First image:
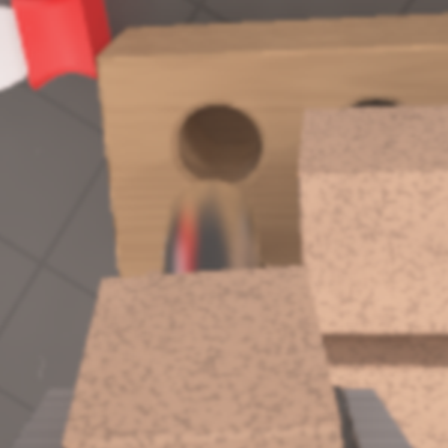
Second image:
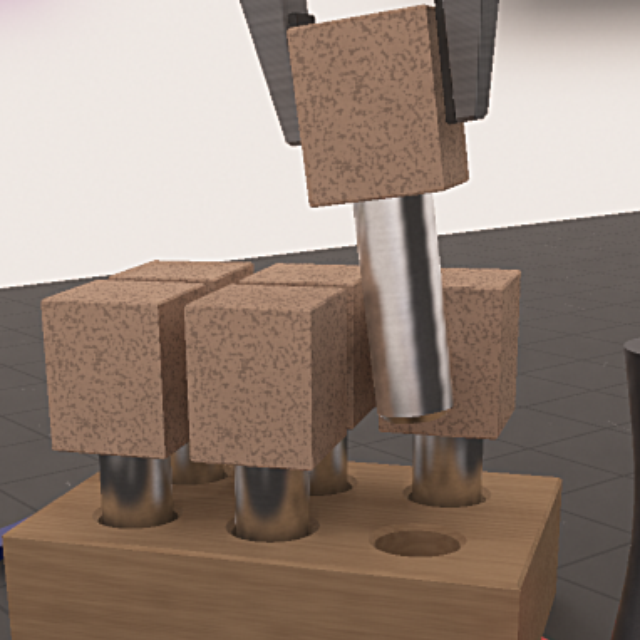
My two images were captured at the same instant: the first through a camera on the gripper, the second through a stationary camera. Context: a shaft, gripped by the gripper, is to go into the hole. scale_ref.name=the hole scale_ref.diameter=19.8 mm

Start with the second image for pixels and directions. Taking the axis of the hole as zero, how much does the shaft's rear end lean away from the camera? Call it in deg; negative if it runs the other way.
2
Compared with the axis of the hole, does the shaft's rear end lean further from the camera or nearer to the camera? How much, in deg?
further, 2°
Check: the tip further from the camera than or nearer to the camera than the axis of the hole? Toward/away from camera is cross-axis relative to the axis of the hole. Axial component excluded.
further
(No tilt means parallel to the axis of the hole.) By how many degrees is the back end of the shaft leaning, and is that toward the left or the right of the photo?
7°, toward the left.
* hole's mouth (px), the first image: (218, 147)
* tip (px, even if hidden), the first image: (211, 217)
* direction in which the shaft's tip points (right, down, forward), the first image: [0.00, -0.26, 0.97]
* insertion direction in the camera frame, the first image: [0.13, -0.25, 0.96]
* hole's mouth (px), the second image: (417, 539)
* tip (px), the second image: (416, 416)
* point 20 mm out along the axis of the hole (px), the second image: (418, 456)
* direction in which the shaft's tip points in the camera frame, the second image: [0.14, 0.95, 0.27]
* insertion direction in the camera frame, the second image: [0.02, 0.95, 0.32]
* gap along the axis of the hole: 0.028 m
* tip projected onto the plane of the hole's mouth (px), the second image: (414, 531)
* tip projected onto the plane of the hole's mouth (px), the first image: (227, 167)
